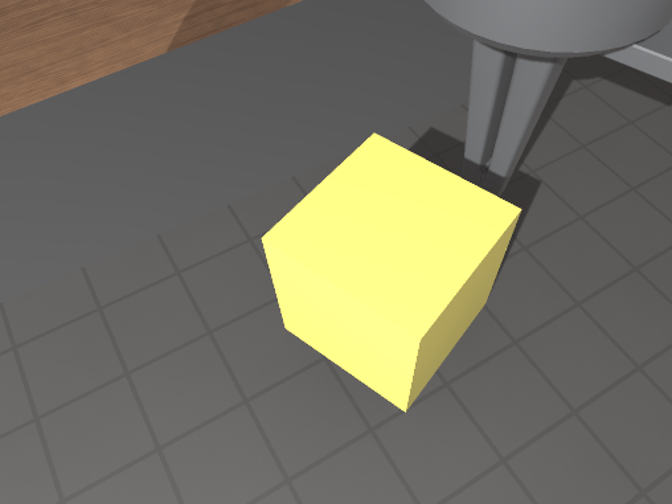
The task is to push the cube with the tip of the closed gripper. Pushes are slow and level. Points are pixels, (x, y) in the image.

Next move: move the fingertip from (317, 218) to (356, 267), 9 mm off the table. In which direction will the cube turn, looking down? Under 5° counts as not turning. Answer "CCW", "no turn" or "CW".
no turn
